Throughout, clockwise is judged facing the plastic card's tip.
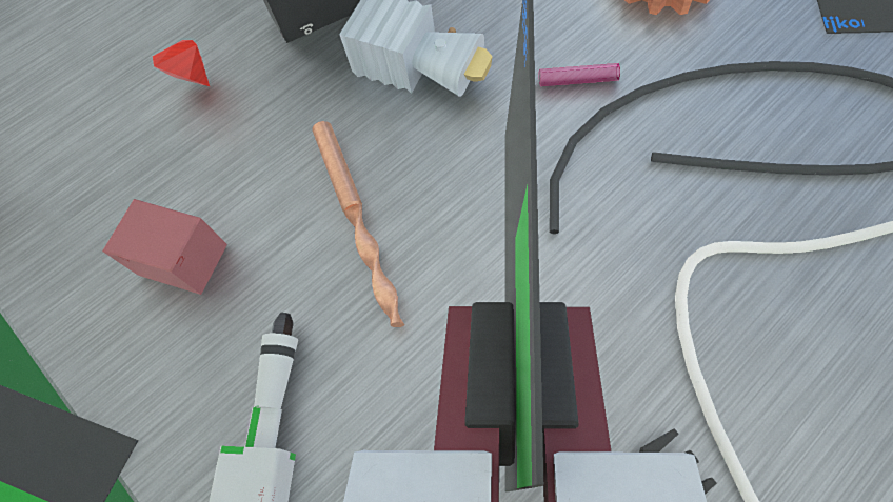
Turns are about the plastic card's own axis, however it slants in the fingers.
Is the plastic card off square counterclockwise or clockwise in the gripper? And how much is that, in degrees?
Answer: Counterclockwise, 4°

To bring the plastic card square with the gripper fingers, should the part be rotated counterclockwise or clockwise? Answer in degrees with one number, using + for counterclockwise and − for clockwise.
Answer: -4
